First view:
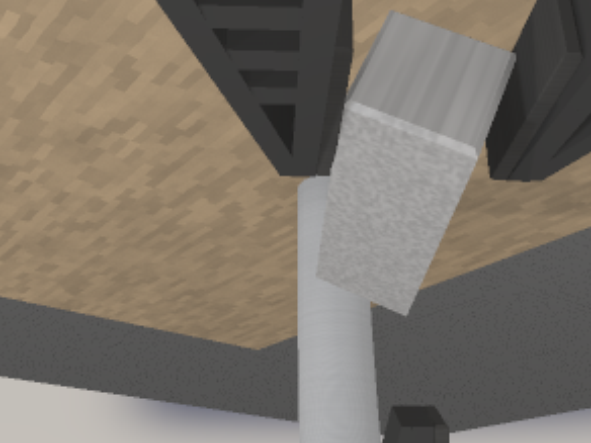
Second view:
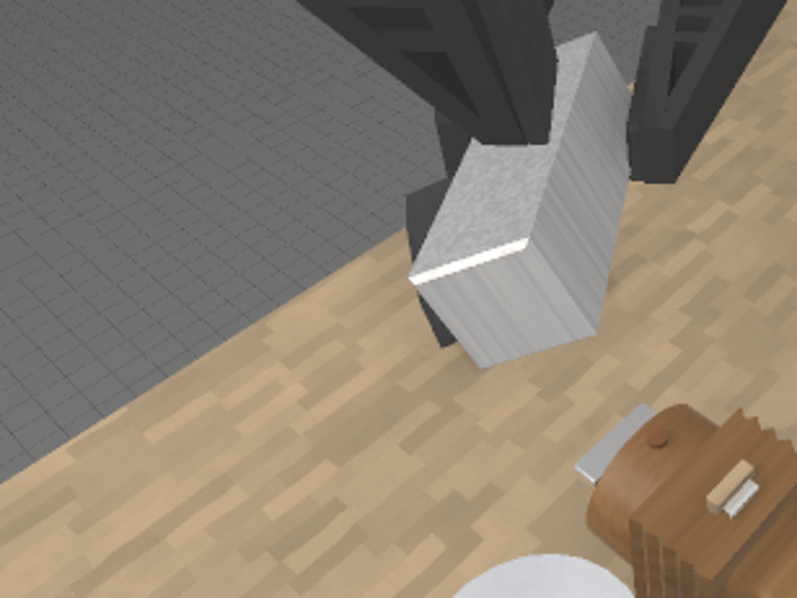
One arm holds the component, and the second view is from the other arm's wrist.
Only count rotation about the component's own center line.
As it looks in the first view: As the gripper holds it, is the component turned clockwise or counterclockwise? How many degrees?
24 degrees clockwise
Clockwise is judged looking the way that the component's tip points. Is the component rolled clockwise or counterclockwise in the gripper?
Clockwise
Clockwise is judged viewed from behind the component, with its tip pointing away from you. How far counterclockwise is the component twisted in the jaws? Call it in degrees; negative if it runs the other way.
-24
